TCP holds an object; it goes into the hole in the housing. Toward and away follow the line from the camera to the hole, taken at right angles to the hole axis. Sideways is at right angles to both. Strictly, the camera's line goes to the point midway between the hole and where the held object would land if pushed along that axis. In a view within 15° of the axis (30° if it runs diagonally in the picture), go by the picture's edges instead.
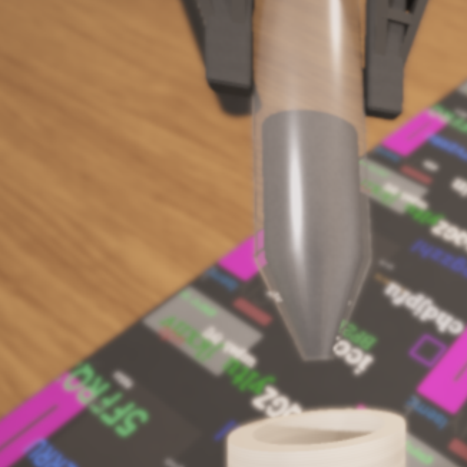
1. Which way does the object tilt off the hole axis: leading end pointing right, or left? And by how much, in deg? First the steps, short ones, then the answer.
Leading end at (318, 360)
50 mm back along its center line: (310, 91)
If it were straight, that would be at (316, 73)
The difference has a component of 7.1 px left
At about 5.98 px/mm, that's 7.1 / 5.98 = 1.2 mm
Its tail end leans asin(1.2 / 50) = 1° that way, so its leading end points right
So: right, 1°

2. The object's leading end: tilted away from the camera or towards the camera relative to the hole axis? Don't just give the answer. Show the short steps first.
Leading end at (318, 360)
50 mm back along its center line: (310, 91)
If it were straight, that would be at (316, 73)
The difference has a component of 16.3 px away from the camera
At about 2.36 px/mm, that's 16.3 / 2.36 = 6.9 mm
Its tail end leans asin(6.9 / 50) = 8° that way, so its leading end points towards the camera
So: towards

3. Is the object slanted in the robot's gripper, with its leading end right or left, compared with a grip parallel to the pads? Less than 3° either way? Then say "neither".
neither
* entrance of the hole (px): (321, 427)
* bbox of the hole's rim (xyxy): [251, 413, 385, 444]
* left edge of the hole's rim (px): (252, 433)
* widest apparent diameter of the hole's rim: 134 px
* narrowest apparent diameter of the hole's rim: 29 px
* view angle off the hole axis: 77°
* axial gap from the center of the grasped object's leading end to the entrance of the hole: 11.2 mm
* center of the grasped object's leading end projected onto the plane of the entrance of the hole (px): (319, 424)
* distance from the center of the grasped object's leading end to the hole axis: 2.1 mm
